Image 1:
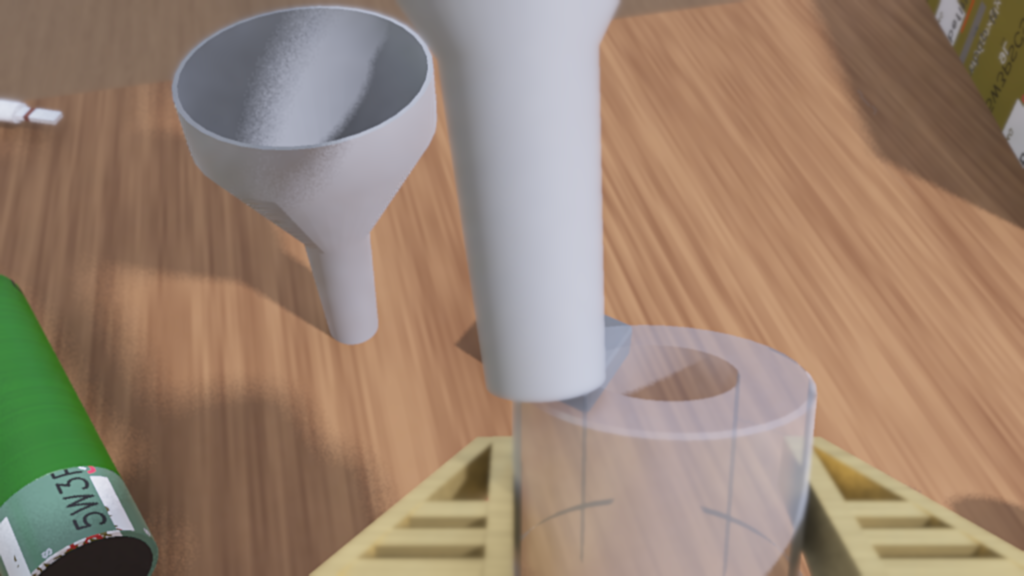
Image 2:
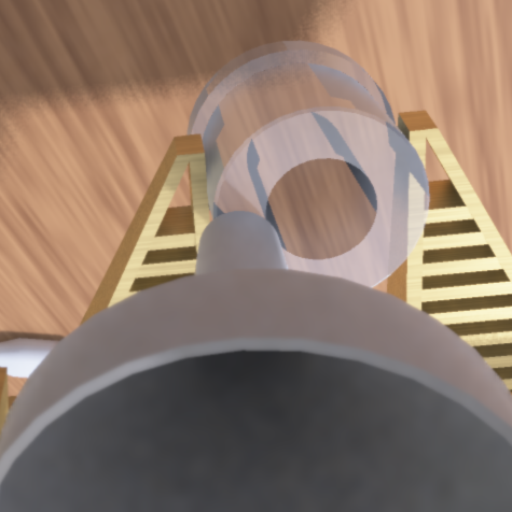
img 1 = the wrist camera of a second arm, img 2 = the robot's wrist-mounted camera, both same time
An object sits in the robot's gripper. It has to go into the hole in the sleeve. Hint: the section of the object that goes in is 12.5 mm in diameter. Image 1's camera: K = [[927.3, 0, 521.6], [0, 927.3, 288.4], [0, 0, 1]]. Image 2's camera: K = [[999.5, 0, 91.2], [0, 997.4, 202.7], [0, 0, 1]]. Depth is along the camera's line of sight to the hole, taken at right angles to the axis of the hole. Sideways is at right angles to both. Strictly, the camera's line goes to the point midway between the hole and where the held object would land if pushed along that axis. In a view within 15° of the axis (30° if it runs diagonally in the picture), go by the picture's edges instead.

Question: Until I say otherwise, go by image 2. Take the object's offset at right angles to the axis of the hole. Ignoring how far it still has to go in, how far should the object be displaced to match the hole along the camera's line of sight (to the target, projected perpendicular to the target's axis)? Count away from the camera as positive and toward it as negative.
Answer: -0.8 mm
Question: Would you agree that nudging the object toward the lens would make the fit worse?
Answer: No
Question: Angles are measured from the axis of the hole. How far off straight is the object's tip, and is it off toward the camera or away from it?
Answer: 4°, away from the camera
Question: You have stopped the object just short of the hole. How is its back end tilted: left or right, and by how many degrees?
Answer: Left, 4°
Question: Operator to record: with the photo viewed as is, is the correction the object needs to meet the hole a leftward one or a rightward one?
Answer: Rightward
